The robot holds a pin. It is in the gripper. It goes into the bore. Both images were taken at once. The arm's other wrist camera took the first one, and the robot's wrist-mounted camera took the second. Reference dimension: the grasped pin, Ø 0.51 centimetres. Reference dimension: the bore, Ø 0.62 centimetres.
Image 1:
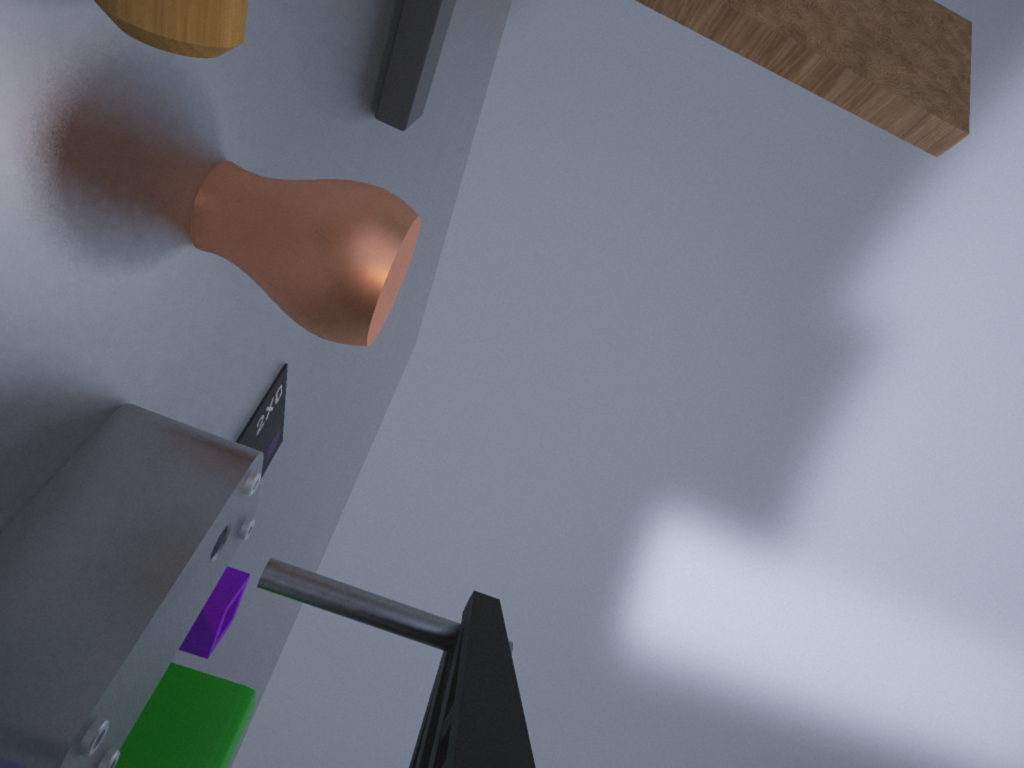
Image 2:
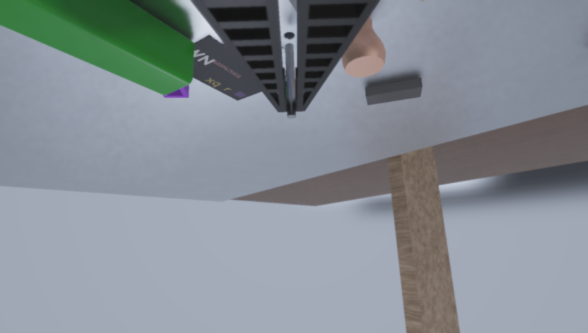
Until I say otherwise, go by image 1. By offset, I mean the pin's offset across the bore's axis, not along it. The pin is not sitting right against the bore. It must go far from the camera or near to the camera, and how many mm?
Far from the camera, by 2 mm.

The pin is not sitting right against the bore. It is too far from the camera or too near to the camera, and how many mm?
Too near to the camera, by 2 mm.

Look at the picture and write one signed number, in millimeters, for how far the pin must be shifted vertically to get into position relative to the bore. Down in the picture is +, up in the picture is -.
-2 mm

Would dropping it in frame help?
No

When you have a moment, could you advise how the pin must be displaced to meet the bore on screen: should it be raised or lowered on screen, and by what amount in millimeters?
Raised, 2 mm
